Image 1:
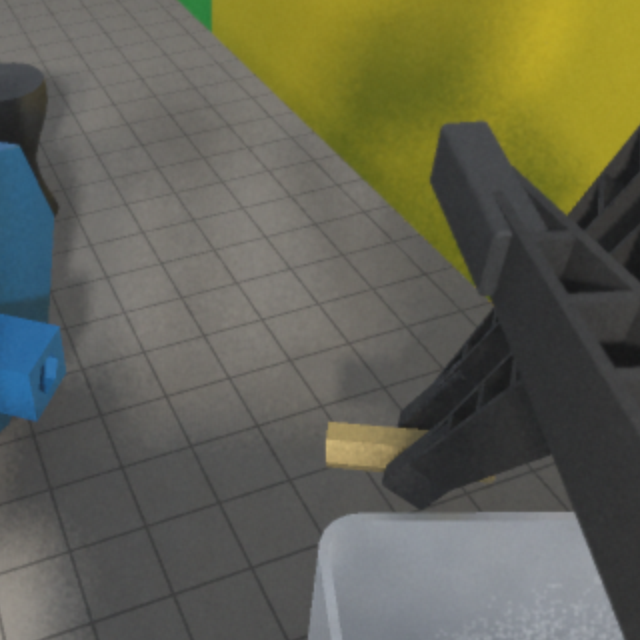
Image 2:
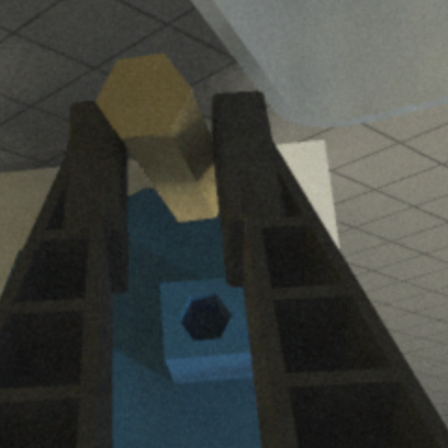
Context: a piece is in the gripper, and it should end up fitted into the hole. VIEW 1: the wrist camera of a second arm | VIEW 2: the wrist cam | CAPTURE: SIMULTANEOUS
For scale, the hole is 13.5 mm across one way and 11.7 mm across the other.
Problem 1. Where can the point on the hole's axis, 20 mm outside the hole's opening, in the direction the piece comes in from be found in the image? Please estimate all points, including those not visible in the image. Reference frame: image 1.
(109, 387)
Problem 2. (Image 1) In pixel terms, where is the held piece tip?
(327, 444)
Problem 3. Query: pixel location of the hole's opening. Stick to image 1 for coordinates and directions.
(48, 373)
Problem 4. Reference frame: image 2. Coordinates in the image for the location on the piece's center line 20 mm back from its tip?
(173, 150)
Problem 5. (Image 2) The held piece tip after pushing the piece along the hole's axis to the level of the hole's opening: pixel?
(217, 320)
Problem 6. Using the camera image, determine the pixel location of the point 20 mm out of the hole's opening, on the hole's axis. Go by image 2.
(200, 294)
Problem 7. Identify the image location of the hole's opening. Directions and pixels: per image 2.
(205, 317)
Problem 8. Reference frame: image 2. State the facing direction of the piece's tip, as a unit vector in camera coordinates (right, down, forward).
[0.20, 0.25, 0.95]
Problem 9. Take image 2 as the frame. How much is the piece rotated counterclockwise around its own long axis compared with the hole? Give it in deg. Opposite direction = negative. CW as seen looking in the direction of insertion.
-1
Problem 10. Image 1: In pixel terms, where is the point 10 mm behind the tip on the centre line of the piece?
(366, 447)
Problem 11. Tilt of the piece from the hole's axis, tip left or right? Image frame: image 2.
Right
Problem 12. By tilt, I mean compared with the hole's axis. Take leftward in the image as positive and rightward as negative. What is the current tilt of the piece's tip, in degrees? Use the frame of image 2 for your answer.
-6°
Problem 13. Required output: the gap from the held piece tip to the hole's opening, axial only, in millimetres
85 mm
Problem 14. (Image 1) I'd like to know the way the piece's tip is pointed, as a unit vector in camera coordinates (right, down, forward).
[-0.96, -0.03, 0.29]
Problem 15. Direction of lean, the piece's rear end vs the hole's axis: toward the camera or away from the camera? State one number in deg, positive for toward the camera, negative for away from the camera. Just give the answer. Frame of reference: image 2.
5
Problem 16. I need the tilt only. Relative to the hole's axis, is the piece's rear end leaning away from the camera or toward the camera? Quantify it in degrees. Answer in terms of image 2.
Toward, 5°
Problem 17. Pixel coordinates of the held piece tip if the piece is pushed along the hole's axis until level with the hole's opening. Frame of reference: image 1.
(43, 377)
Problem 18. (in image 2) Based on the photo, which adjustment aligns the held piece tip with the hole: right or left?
Left
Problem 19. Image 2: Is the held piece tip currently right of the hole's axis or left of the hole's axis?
Right
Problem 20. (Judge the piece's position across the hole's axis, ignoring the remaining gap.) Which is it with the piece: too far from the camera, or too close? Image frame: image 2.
Too close to the camera, 1 mm.
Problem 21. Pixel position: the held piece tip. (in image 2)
(194, 188)
